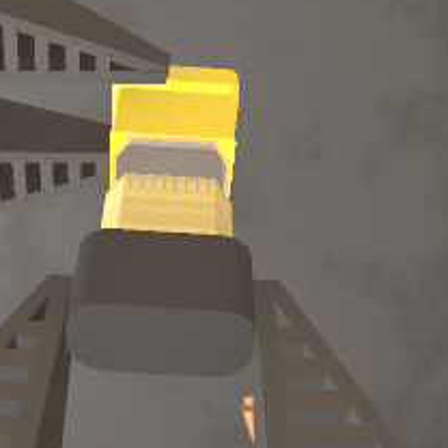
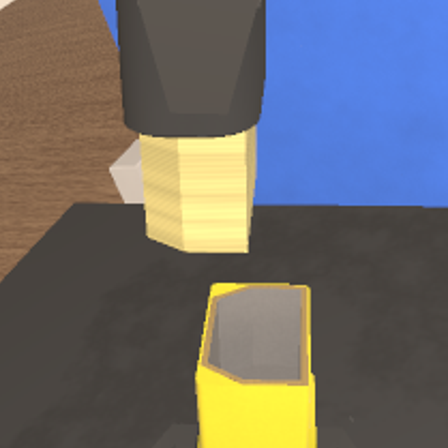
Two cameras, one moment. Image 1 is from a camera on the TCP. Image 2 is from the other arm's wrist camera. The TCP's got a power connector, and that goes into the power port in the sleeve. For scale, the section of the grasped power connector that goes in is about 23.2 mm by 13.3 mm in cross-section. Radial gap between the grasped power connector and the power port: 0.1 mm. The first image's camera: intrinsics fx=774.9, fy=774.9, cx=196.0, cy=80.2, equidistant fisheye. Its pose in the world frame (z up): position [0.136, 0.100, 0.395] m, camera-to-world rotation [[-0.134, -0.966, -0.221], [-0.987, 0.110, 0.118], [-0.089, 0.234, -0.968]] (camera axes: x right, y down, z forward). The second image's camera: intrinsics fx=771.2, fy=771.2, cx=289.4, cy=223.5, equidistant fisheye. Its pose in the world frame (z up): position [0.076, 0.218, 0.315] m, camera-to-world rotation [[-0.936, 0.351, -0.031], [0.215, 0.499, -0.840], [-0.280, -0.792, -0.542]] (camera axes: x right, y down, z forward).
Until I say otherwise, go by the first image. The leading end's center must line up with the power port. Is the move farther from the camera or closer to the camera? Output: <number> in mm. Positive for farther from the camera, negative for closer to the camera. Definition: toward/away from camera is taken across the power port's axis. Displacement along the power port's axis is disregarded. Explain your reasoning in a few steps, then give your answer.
The first image: leading end at x=168, y=203, power port at x=171, y=166
The second image: leading end at x=204, y=210, power port at x=256, y=330
Let g be the gap along the axis, d the offset away from the first image's camera, and s the offset to the right in the first image
s ≈ -0.1 mm
In the first image it looks 6.8 mm out along the axis: 0.61 g + 0.79 d = 6.8
In the second image it looks 16.7 mm out along the axis: 0.8 g - 0.03 d + 0.59 s = 16.7
Solving: g = 20.7 mm, d = -7.4 mm
So: +7.4

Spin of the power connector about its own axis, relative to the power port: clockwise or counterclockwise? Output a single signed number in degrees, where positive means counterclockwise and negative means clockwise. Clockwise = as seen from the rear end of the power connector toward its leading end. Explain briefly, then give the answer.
Across its leading end, its midline runs from x=106, y=198 to x=230, y=206
Matched to the power port, that would run from x=106, y=198 to x=230, y=206
So it's rolled about 0°
So: 0

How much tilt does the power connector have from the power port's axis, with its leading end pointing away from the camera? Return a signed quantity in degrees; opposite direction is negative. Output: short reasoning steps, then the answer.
Leading end at x=168, y=203
30 mm back along its center line: x=161, y=325
If it were straight, that would be at x=161, y=325
The difference has a component of 0.3 px closer to the camera
At about 4.1 px/mm, that's 0.3 / 4.1 = 0.1 mm
Its rear end leans asin(0.1 / 30) = 0° that way
So: 0

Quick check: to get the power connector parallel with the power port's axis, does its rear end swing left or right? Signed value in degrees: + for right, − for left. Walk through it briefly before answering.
Leading end at x=168, y=203
30 mm back along its center line: x=161, y=325
If it were straight, that would be at x=161, y=325
The difference has a component of 0.0 px right
At about 6.39 px/mm, that's 0.0 / 6.39 = 0.0 mm
Its rear end leans asin(0.0 / 30) = 0° that way
So: 0
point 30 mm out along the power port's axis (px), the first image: x=165, y=266
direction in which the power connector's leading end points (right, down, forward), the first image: [0.01, -0.52, 0.86]
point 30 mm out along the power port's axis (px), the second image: x=255, y=148
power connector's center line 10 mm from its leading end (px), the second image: x=201, y=144
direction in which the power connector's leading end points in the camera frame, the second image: [-0.01, 0.88, 0.48]
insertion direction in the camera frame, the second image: [-0.02, 0.88, 0.48]
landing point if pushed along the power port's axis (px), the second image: x=210, y=329
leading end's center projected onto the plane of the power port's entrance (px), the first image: x=172, y=139
